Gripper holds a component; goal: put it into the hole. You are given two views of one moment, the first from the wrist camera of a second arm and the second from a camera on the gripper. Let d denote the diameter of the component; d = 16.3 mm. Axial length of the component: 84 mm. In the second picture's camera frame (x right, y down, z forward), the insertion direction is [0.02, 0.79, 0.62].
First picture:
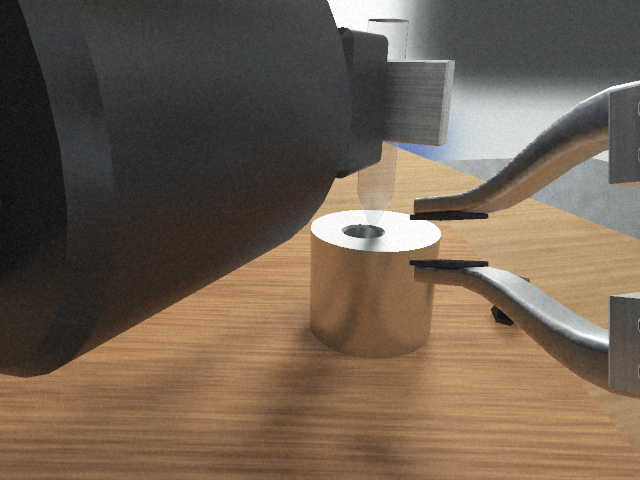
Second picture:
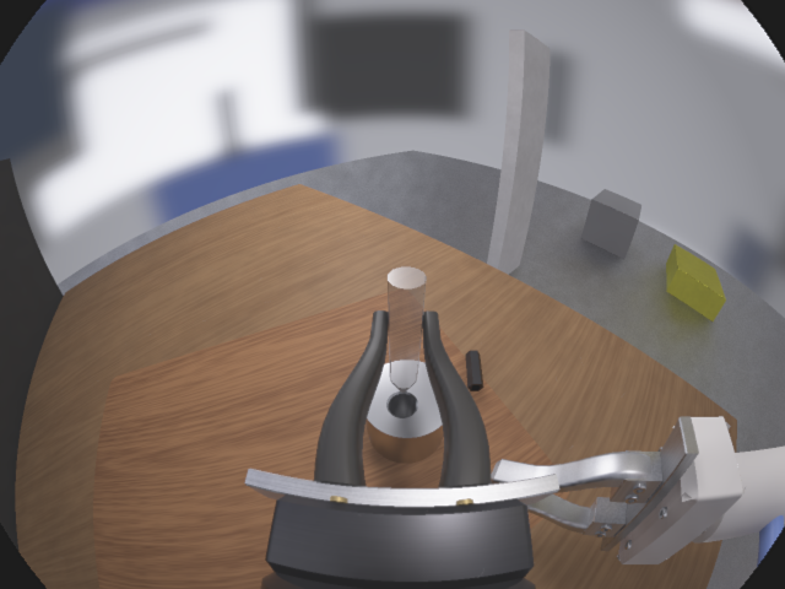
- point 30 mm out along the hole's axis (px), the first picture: (366, 163)
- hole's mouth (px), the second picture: (402, 404)
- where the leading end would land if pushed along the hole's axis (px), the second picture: (403, 390)
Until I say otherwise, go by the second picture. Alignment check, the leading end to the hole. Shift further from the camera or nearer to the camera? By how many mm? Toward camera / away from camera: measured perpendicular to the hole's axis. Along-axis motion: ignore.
10.0 mm nearer
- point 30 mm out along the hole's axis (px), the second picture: (402, 376)
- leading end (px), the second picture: (403, 390)
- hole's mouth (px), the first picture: (363, 231)
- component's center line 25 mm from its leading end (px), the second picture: (404, 366)
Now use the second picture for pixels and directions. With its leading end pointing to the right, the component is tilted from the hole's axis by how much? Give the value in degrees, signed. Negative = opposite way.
-1
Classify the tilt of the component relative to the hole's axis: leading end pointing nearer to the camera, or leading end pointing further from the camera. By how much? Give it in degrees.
0°
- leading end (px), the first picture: (372, 223)
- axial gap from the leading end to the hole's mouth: 0.7 mm
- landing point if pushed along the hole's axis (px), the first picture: (372, 225)
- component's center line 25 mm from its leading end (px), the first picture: (376, 169)
